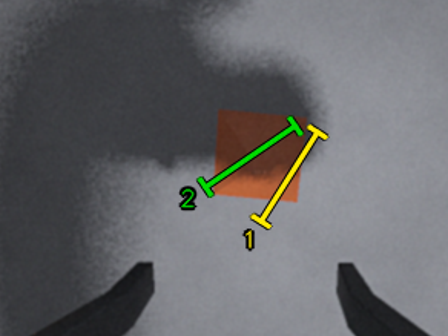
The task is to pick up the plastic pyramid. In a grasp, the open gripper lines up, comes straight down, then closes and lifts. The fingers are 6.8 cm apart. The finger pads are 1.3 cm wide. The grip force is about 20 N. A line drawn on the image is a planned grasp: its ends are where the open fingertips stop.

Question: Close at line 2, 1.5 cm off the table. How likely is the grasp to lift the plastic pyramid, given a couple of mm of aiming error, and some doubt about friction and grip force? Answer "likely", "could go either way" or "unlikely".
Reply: unlikely
